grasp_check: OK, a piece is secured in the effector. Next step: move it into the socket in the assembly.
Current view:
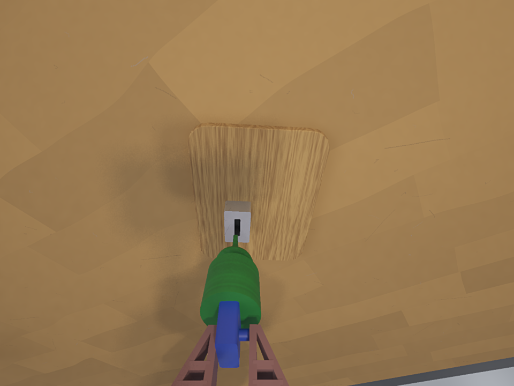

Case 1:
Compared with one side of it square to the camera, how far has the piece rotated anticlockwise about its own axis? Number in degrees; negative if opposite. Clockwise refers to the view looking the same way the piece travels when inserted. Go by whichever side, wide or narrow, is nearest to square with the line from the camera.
5
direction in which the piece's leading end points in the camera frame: [-0.01, -0.62, 0.78]
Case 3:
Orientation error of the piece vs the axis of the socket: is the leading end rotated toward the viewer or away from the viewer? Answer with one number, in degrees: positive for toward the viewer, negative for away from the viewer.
0
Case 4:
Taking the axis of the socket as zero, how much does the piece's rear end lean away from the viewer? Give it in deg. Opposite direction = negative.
0
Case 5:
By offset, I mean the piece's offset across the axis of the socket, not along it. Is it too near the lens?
Yes
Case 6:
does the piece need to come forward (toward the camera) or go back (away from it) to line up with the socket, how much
back, 12.6 mm
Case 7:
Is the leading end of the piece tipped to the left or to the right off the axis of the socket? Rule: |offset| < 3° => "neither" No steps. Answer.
neither
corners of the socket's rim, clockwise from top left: (234, 218), (240, 219), (240, 236), (234, 235)
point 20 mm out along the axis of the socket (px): (235, 254)
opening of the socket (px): (237, 227)
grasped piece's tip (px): (236, 243)
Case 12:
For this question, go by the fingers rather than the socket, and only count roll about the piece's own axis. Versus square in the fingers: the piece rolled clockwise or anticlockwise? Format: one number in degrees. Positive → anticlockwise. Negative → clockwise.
-1
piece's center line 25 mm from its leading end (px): (232, 287)
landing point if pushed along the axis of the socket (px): (238, 212)
